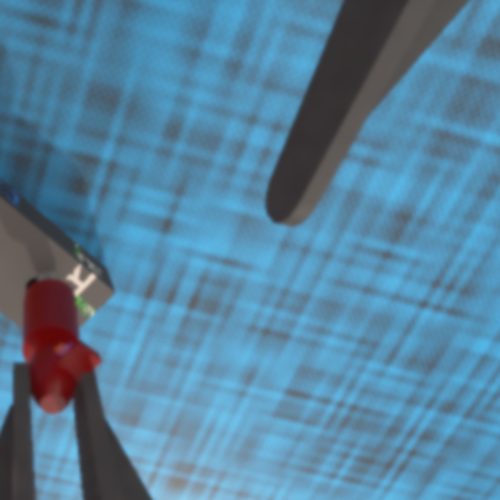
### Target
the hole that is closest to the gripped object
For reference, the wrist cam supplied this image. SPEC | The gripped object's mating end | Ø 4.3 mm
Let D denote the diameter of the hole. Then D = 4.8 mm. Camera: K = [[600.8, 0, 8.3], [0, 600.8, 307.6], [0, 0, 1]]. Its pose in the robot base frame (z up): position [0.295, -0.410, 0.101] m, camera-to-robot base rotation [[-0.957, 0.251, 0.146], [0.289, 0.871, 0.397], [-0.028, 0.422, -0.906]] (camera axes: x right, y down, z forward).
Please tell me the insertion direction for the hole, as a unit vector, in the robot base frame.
[0.00, 0.00, -1.00]
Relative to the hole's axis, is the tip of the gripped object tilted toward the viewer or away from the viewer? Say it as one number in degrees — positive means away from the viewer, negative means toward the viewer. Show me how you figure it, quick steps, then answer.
If it were straight, the gripped object would be seen about 22° from end-on
It's seen about 31° from end-on
Its back end leans 31 - 22 = 9° away from the viewer, so its tip points toward the viewer
=> -9
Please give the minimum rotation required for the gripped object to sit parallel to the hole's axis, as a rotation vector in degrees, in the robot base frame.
[8, -3, 0]
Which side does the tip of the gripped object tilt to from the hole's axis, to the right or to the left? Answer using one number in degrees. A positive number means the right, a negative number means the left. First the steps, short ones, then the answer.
Tip at (49, 280)
30 mm back along its center line: (52, 386)
If it were straight, that would be at (56, 359)
The difference has a component of 5.1 px to the left
At about 6.87 px/mm, that's 5.1 / 6.87 = 0.7 mm
Its back end leans asin(0.7 / 30) = 1° that way, so its tip points to the right
=> 1
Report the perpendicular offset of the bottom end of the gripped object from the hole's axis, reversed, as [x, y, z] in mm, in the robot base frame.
[2.7, 1.6, 0.0]
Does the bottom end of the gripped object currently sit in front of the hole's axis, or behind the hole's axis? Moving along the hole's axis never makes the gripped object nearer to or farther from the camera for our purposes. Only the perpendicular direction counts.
In front
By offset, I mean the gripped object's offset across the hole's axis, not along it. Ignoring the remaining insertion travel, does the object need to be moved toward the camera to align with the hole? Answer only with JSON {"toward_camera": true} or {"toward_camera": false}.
{"toward_camera": false}
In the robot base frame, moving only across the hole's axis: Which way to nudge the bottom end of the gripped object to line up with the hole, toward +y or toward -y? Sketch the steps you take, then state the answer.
Move to the right ≈ -2.3 mm, along [-0.98, 0.21, 0.00]
Move away from the viewer ≈ 2.2 mm, along [0.21, 0.98, 0.00]
y: -2.3 × 0.21 + 2.2 × 0.98 = 1.7 mm
=> +y
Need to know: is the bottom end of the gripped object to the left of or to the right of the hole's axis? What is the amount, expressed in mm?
Right, 2.3 mm
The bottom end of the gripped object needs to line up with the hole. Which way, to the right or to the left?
Left
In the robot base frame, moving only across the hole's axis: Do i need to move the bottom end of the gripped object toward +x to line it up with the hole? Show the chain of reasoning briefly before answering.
Move to the right ≈ -2.3 mm, along [-0.98, 0.21, 0.00]
Move away from the viewer ≈ 2.2 mm, along [0.21, 0.98, 0.00]
x: -2.3 × -0.98 + 2.2 × 0.21 = 2.7 mm
=> Yes
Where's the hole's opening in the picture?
(37, 288)
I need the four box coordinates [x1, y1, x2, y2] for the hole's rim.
[25, 277, 49, 299]
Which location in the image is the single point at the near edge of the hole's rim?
(36, 277)
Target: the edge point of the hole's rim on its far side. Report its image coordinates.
(38, 299)
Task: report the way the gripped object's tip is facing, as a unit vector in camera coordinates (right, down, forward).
[0.04, -0.56, 0.83]
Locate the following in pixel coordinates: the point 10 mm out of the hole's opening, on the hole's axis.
(38, 310)
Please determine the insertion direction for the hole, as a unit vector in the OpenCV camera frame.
[0.03, -0.42, 0.91]
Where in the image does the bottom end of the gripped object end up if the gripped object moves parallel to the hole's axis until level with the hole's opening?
(48, 277)
